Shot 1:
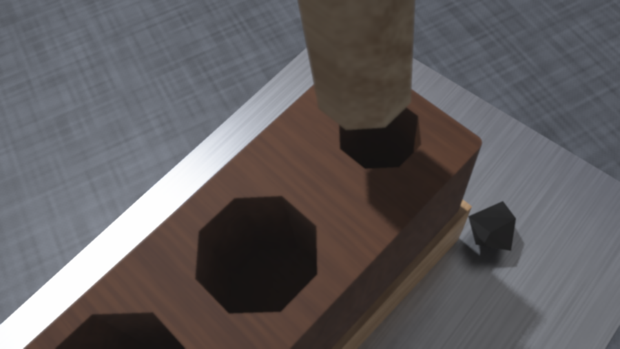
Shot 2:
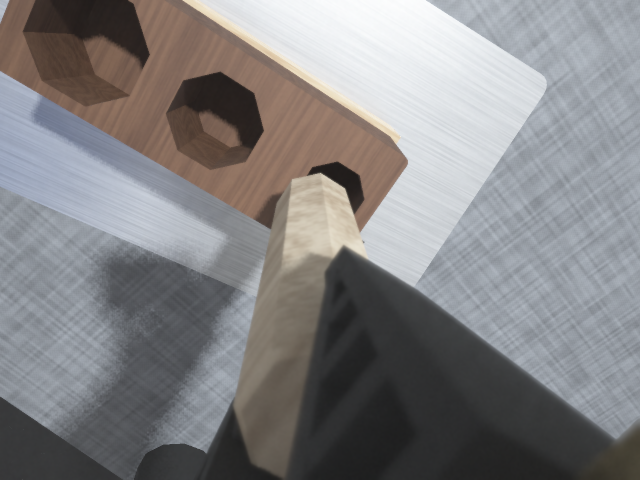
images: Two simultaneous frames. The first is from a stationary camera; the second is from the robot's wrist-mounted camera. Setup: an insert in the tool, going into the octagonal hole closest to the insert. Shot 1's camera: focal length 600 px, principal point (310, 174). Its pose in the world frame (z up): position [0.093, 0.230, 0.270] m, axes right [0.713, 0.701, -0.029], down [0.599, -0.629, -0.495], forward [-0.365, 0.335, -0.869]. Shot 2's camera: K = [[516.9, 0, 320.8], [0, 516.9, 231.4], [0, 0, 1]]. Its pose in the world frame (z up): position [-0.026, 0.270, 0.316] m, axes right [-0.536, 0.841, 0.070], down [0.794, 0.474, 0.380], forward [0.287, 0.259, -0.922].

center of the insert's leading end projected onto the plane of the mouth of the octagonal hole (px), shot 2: (314, 185)
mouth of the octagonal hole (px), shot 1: (379, 132)
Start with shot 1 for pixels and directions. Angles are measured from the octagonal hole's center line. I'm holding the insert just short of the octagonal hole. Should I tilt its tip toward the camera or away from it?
Away from the camera.
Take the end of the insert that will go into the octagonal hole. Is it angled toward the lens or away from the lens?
Toward the lens
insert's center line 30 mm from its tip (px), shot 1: (358, 21)
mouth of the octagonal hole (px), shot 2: (331, 194)
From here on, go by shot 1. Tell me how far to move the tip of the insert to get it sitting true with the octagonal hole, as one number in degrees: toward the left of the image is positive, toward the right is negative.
2.2°
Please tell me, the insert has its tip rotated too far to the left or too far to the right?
Too far to the right.
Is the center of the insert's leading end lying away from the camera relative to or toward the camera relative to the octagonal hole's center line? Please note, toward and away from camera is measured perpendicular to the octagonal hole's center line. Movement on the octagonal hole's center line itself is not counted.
toward
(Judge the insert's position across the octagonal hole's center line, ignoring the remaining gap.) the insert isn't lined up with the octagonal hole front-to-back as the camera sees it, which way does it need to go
back, away from the camera
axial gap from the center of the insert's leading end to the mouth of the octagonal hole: 35.0 mm
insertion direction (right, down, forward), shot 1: [0.09, 0.44, 0.89]
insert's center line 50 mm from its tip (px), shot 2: (316, 252)
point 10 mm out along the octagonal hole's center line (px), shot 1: (379, 117)
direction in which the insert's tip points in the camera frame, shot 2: [-0.03, -0.30, 0.95]
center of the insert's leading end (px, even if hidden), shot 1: (363, 92)
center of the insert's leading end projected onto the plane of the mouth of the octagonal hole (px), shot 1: (364, 149)
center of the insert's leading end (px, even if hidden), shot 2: (313, 208)
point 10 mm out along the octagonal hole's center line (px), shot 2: (332, 200)
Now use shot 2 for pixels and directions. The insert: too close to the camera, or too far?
Too close
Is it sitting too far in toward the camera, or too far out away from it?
Too far in toward the camera
